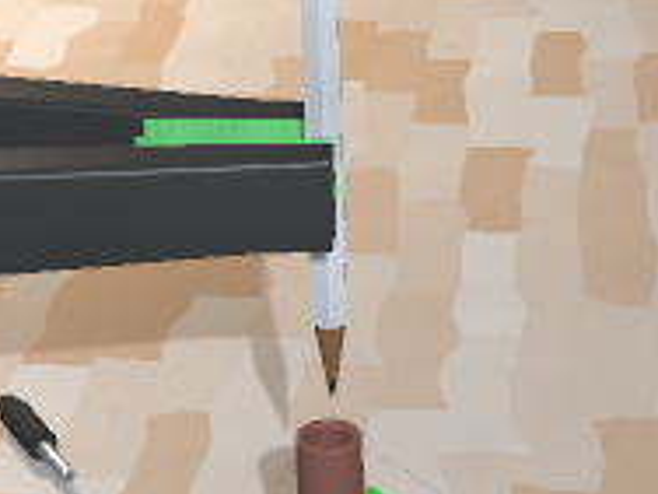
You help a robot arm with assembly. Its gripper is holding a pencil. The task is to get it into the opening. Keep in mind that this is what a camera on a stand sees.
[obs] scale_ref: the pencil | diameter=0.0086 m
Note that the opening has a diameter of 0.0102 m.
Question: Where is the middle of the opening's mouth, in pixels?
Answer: [328, 434]
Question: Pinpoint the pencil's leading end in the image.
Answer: [332, 395]
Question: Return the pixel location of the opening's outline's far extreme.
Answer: [328, 422]
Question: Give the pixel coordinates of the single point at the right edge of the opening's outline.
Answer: [351, 434]
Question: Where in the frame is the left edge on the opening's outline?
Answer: [305, 435]
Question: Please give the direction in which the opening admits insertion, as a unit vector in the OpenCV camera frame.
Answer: [0.02, 0.90, 0.43]
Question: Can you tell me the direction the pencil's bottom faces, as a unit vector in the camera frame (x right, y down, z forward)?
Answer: [0.02, 0.88, 0.48]
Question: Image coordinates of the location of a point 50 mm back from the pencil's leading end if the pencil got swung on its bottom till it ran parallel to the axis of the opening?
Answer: [325, 189]
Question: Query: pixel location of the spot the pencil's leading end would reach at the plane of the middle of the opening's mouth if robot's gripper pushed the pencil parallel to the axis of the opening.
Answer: [333, 419]
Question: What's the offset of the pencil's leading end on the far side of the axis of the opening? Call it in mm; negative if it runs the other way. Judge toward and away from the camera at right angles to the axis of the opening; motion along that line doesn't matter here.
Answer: +6.4
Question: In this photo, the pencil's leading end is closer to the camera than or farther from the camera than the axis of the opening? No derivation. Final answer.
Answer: Farther
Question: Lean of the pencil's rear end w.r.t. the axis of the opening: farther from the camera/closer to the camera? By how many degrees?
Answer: Closer, 3°
